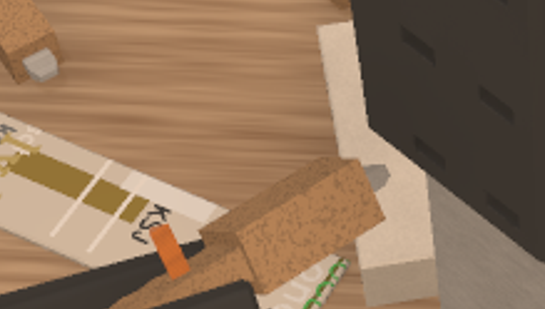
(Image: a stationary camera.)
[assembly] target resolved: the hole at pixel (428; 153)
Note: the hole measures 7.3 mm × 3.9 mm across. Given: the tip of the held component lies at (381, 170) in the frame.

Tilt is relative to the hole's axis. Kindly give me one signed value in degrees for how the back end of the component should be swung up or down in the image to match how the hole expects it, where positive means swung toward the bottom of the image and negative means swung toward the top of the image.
+6°

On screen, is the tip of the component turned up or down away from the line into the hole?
down

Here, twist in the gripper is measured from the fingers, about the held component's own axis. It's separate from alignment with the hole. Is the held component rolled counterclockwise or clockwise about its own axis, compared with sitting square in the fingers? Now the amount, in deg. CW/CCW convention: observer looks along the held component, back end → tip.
Unclear from this view: probably between 2° counterclockwise and 31° counterclockwise. I'd look again from closer, or from another side.

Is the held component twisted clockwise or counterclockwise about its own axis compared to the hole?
counterclockwise

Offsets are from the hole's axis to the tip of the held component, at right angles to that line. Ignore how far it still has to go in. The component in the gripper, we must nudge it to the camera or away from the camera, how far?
To the camera, 5.6 mm.

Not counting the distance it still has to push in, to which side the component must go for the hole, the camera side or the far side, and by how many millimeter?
To the camera side, 5.6 mm.

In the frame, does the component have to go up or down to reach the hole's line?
It has to go down in the frame.

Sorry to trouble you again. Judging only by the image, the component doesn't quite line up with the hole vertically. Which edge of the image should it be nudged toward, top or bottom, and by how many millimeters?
Bottom, 2.7 mm

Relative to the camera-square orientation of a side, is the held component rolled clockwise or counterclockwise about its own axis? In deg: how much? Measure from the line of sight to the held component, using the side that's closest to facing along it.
Can't tell exactly from this view: probably between 39° clockwise and 10° clockwise. A closer look or another angle would help.

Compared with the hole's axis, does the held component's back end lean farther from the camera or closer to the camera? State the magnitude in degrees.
closer, 7°

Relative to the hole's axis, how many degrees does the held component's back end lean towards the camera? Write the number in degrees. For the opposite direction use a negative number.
7
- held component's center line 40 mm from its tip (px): (189, 288)
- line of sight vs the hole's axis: 67°
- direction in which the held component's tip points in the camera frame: [0.67, -0.52, 0.54]
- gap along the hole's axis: 6.2 mm
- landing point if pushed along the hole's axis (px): (408, 148)
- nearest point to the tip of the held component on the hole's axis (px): (401, 175)
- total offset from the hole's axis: 6.2 mm
